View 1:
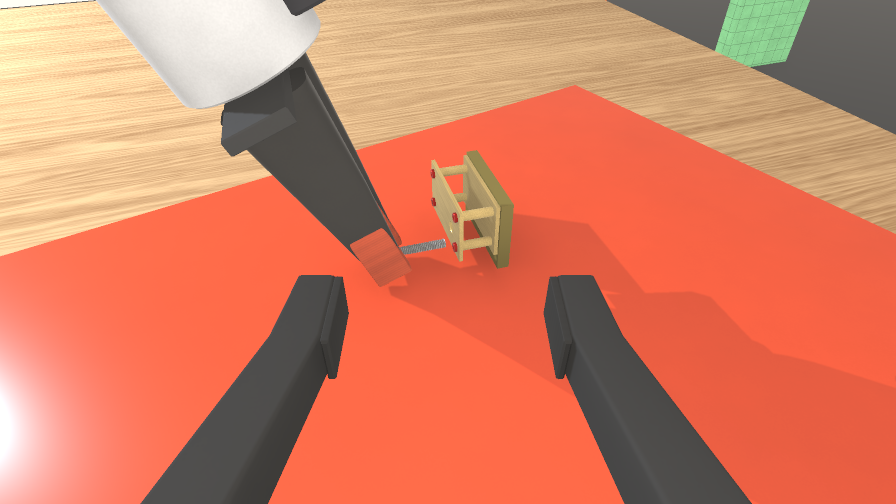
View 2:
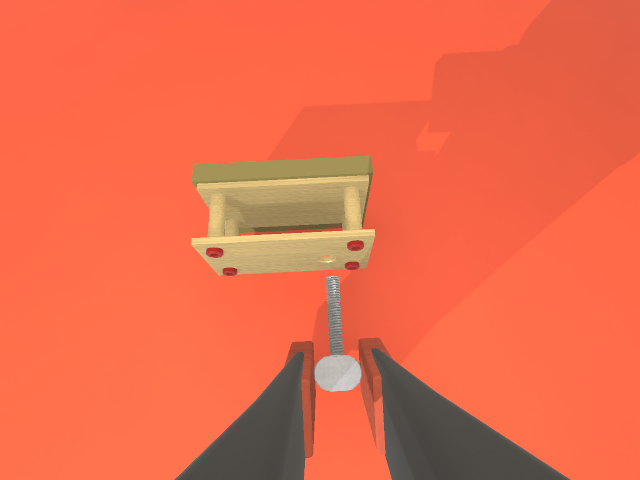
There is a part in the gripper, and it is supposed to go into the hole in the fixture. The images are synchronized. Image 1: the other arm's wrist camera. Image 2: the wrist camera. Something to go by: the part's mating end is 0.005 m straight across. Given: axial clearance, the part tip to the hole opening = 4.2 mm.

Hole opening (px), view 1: (451, 227)
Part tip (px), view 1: (444, 243)
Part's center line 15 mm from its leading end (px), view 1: (417, 248)
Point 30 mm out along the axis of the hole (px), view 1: (395, 237)
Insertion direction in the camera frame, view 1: [0.96, -0.18, 0.21]
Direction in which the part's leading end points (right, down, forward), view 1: [0.96, -0.18, 0.20]
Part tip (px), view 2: (332, 277)
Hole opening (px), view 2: (326, 259)
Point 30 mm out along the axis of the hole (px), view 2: (331, 350)
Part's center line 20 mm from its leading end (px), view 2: (335, 335)
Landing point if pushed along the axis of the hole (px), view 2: (331, 266)
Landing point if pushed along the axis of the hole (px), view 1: (452, 241)
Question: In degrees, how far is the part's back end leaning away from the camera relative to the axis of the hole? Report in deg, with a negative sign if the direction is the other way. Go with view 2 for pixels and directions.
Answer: 0
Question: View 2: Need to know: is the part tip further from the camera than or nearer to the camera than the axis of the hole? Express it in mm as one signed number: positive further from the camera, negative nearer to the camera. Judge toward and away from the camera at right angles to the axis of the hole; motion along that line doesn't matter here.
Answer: 8.1
